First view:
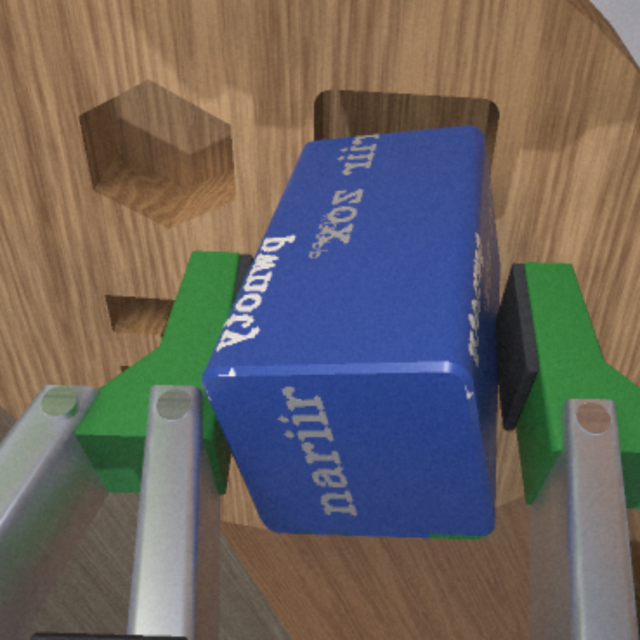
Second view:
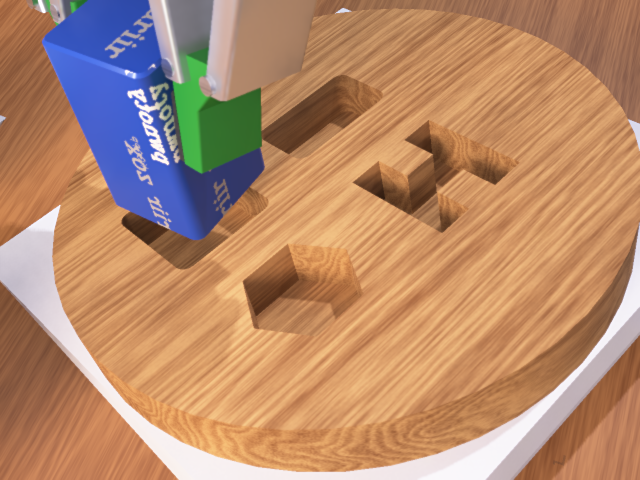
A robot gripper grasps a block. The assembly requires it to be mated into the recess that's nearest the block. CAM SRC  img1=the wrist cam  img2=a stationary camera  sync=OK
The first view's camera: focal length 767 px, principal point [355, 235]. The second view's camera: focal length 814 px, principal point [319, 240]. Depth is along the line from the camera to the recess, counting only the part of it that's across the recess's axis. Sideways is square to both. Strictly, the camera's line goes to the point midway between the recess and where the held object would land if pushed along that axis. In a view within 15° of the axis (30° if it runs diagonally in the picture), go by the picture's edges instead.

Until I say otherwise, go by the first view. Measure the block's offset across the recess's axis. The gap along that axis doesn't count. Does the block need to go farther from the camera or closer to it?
Closer to the camera, by 2.7 mm.

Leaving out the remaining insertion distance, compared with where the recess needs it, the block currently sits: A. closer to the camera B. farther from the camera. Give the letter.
B

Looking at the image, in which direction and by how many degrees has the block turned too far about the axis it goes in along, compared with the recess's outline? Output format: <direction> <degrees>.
counterclockwise 13

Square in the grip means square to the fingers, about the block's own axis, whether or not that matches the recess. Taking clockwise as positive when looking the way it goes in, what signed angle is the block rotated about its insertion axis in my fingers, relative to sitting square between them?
-13°

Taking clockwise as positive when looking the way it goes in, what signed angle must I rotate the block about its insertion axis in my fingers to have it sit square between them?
13°

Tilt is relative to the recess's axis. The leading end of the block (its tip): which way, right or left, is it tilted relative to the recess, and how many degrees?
Right, 5°

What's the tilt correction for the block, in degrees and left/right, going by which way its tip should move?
5° left

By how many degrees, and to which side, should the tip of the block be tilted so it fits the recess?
5° to the left

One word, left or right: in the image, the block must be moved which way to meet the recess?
left

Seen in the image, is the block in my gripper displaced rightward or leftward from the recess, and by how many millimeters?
Rightward, 0.8 mm
